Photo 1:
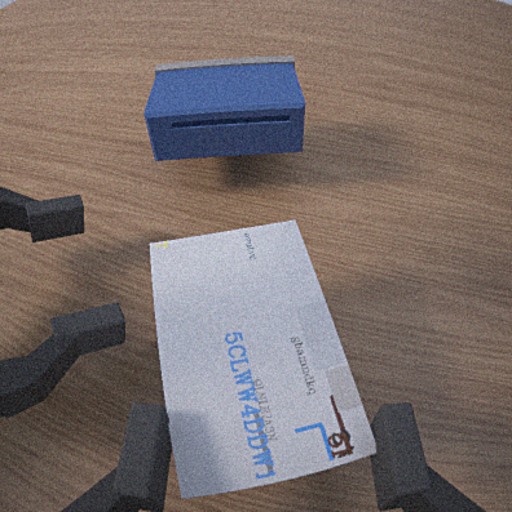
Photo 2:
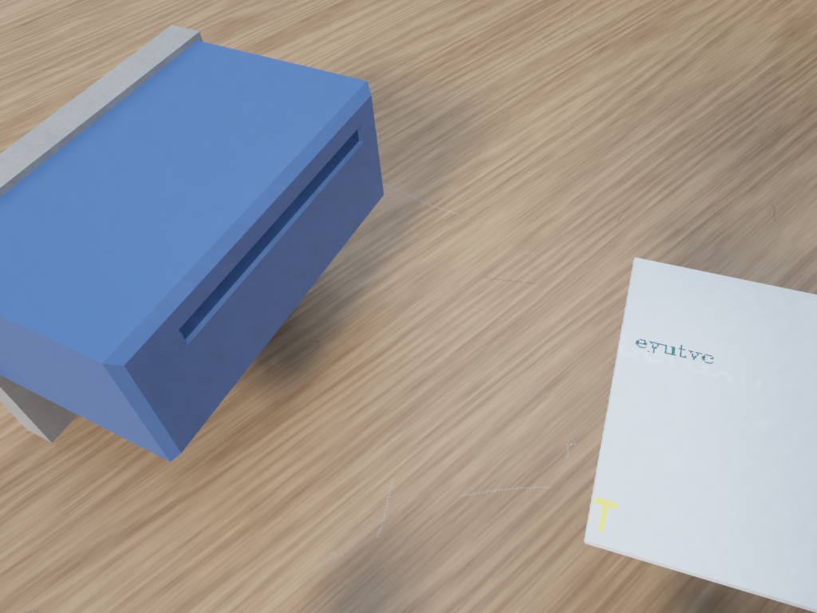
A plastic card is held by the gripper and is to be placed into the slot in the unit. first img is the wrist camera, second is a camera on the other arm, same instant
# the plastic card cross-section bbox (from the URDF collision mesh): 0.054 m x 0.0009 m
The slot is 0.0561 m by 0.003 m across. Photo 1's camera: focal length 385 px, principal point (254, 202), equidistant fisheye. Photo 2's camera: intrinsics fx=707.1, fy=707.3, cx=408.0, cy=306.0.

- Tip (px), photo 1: (223, 232)
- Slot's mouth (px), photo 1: (230, 121)
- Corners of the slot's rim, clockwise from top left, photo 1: (171, 123), (289, 116), (289, 121), (172, 128)
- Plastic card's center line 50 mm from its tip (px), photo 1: (253, 362)
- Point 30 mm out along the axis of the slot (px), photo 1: (231, 162)
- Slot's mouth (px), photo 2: (283, 223)
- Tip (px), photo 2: (612, 378)
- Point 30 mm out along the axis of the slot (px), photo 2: (431, 273)
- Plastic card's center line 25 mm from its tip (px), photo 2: (786, 421)
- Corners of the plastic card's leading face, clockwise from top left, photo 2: (633, 262), (586, 530), (584, 533), (632, 266)
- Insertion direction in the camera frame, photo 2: [-0.88, -0.32, 0.35]
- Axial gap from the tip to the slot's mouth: 62.7 mm
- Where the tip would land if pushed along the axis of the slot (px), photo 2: (277, 258)
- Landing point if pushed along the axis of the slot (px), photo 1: (223, 131)

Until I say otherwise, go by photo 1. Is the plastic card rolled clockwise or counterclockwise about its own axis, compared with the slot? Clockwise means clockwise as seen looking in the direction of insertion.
Clockwise

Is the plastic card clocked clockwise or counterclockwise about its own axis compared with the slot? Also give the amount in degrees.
Clockwise, 2 deg

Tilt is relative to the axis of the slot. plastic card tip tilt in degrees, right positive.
-9

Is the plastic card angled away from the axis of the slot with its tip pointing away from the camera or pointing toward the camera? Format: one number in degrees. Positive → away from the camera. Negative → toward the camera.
-2

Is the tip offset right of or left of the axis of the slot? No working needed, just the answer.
Left

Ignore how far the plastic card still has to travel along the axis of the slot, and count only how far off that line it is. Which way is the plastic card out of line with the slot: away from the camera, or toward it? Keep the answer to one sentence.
It is out of line away from the camera.

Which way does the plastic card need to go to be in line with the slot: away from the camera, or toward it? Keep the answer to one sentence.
It needs to go toward the camera.
